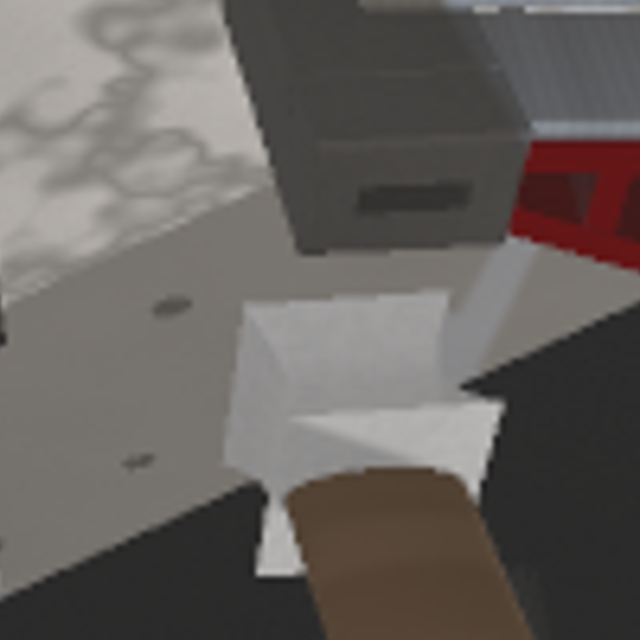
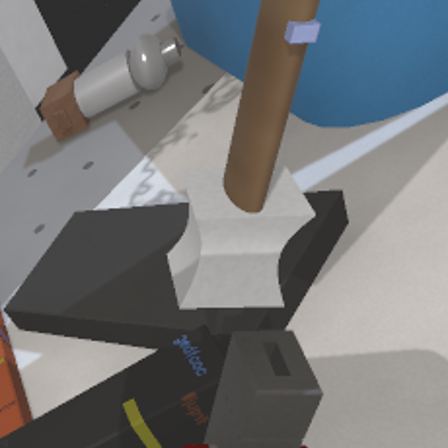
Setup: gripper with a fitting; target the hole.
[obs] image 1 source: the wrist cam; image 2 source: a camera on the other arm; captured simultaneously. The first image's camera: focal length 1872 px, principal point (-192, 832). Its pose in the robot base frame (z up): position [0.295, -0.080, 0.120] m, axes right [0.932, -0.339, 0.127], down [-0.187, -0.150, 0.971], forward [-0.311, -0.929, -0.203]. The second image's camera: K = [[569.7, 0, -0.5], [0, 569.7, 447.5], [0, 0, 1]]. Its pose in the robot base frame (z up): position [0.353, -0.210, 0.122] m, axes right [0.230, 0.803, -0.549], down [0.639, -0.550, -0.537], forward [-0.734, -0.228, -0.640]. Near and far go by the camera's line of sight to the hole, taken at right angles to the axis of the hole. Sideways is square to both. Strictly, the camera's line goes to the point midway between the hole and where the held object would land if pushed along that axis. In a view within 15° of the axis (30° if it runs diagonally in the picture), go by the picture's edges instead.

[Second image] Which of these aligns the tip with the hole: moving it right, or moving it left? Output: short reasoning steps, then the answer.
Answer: Tip at (210, 324), hole at (275, 358)
Gap along the axis ≈ 1.3 mm
Pushed straight in, it lands at (208, 333)
Its miss has a component of 71.7 px left
Scale that way ≈ 8.29 px/mm
Offset = 71.7 / 8.29 = 8.6 mm
Answer: Right
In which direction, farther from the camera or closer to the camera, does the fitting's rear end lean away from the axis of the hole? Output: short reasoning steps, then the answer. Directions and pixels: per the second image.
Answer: If it were straight, the fitting would be seen about 57° from end-on
It's seen about 55° from end-on
Its rear end leans 57 - 55 = 2° closer to the camera, so its tip points farther from the camera
Answer: Closer
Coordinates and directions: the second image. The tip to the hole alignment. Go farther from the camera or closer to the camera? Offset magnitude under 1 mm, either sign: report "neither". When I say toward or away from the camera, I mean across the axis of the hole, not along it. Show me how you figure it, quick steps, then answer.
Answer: The second image: tip at (210, 324), hole at (275, 358)
The first image: tip at (307, 315), hole at (414, 198)
Let g be the gap along the axis, d the offset away from the second image's camera, and s the offset to the right in the second image
s ≈ -8.7 mm
In the second image it looks 2.3 mm out along the axis: 0.82 g + 0.57 d + 0.04 s = 2.3
In the first image it looks 3.7 mm out along the axis: 0.57 g - 0.62 d - 0.54 s = 3.7
Solving: g = 1.3 mm, d = 2.8 mm
Answer: Closer
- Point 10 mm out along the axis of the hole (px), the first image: (452, 292)
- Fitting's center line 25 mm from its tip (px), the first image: (407, 579)
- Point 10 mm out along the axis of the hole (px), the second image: (300, 286)
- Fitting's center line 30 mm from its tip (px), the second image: (275, 55)
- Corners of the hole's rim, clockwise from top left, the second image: (261, 342), (276, 341), (291, 375), (275, 375)
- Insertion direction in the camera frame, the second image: [0.07, 0.69, 0.72]
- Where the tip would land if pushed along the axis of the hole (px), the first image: (303, 304)
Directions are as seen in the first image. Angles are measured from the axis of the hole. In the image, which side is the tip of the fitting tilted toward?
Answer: Left
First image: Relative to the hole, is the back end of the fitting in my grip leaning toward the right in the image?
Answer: Yes
